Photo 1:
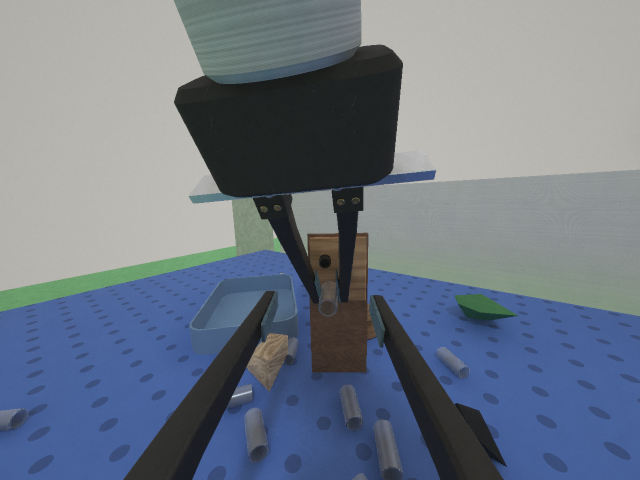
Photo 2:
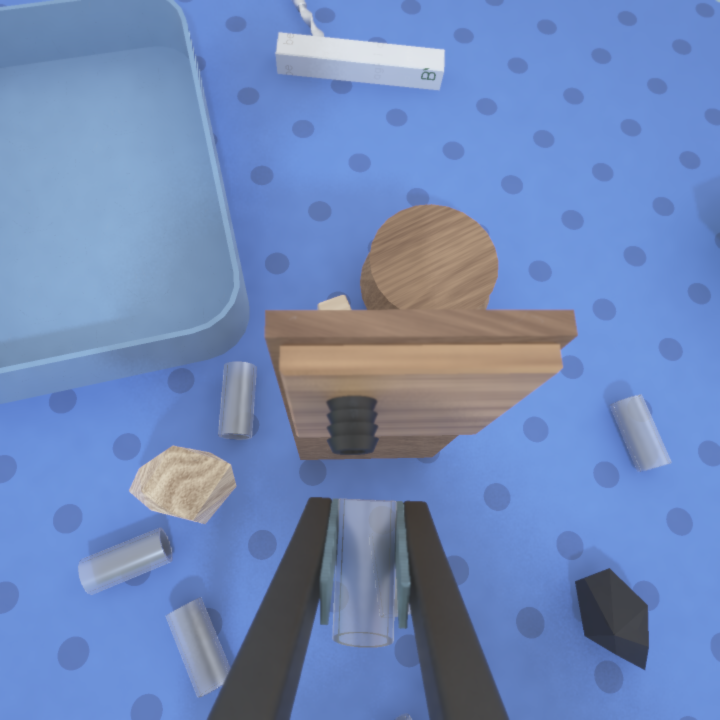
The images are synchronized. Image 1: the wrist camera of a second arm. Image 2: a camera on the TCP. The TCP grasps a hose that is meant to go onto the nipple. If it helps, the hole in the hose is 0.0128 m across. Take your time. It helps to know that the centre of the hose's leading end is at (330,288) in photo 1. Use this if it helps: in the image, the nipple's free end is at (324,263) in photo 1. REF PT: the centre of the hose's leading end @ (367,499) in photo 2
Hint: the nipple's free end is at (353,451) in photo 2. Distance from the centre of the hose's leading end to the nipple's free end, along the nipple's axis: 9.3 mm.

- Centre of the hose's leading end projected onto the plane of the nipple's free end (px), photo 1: (330,284)
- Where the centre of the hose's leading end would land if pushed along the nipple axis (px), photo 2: (366,464)
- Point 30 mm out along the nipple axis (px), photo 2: (356,588)
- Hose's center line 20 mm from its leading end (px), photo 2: (365,578)
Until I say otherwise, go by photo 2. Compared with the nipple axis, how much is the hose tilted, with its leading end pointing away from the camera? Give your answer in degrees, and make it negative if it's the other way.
-5
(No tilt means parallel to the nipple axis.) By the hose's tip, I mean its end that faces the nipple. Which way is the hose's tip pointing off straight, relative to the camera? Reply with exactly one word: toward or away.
toward
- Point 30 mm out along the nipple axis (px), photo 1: (324,273)
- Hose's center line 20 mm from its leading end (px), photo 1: (328,298)
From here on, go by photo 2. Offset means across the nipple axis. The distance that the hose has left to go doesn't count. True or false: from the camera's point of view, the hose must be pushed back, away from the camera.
False
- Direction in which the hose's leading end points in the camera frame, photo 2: [0.04, -0.97, 0.22]
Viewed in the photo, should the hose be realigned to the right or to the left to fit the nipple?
Left
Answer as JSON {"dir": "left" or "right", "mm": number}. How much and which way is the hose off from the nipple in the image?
{"dir": "right", "mm": 3.3}
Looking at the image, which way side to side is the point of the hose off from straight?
Right
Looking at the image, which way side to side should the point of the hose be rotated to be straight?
Left
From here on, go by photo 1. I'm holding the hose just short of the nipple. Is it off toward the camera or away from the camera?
It's off away from the camera.
